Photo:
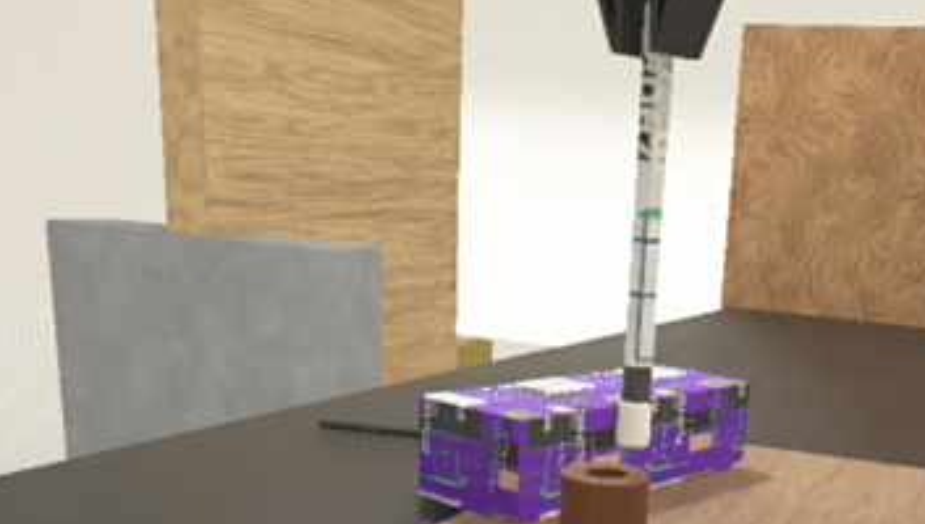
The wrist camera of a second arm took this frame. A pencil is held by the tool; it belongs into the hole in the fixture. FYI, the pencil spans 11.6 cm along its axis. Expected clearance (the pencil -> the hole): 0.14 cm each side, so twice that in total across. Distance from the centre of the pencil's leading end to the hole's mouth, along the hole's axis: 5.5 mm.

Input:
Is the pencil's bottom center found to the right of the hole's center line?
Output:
yes

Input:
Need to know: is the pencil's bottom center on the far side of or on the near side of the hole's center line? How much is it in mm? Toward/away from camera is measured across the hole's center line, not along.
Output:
Unclear from this view: somewhere between 2.0 mm to the near side and 10.0 mm to the far side. I'd look again from closer, or from another side.

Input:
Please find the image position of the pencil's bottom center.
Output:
[632, 446]

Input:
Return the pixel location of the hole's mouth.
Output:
[605, 472]

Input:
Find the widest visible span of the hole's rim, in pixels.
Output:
44

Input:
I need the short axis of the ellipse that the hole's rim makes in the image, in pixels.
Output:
11

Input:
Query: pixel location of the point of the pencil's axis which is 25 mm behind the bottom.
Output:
[639, 346]

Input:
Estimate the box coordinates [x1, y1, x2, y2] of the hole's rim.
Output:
[584, 467, 627, 478]

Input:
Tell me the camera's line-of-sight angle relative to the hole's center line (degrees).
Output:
76

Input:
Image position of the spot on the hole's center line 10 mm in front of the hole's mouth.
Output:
[608, 433]

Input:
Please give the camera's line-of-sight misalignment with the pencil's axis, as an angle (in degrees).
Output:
77

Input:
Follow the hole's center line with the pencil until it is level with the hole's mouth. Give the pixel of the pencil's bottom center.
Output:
[631, 467]

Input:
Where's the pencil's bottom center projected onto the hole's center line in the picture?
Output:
[607, 451]
